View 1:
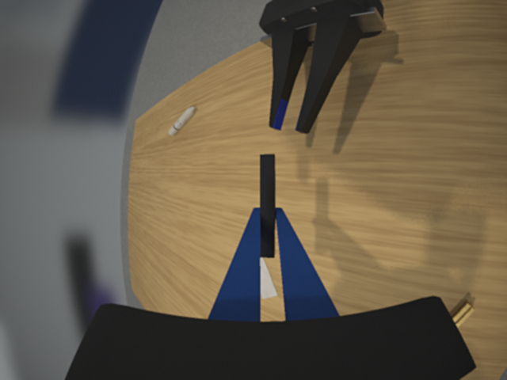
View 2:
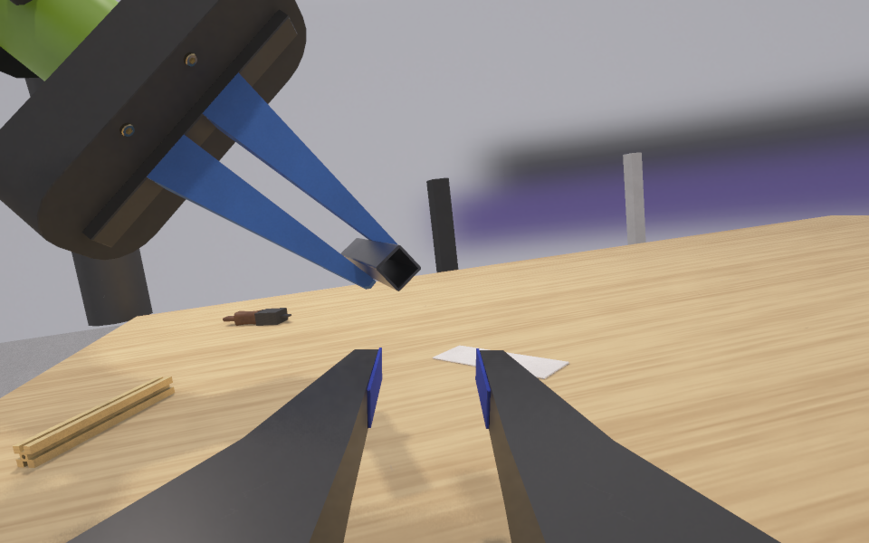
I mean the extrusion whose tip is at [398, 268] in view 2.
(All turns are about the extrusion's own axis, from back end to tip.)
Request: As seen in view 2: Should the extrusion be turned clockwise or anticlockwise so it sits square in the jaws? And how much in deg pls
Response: 6.9° anticlockwise
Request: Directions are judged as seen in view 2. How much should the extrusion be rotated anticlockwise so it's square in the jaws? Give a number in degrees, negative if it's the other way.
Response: +6.9
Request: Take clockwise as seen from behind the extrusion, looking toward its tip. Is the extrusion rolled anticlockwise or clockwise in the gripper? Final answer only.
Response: Anticlockwise
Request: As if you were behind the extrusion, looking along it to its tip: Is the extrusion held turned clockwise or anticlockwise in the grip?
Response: Anticlockwise
